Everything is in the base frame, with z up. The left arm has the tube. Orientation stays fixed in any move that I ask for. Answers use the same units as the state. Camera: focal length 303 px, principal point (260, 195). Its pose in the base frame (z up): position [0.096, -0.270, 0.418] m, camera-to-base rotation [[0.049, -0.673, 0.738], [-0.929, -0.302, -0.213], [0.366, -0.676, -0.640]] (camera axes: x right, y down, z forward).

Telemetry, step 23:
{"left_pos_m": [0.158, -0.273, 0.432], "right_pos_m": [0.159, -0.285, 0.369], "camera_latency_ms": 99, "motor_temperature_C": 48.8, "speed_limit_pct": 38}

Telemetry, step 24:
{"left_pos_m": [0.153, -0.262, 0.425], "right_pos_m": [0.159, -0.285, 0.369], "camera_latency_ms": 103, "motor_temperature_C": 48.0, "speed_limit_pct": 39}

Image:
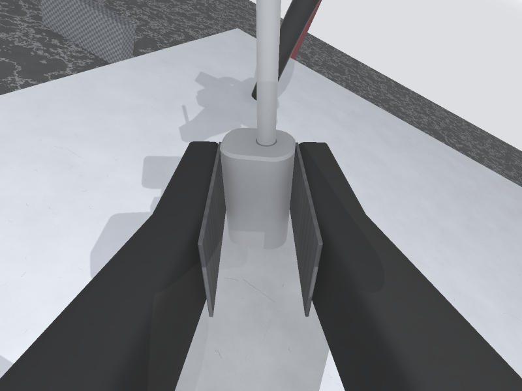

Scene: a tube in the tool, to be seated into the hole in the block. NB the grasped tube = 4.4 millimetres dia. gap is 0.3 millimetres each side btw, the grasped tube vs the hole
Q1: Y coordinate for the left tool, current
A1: -0.262 m
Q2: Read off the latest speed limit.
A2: 39%
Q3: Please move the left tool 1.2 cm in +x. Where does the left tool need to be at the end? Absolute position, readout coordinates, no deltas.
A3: [0.165, -0.262, 0.425]
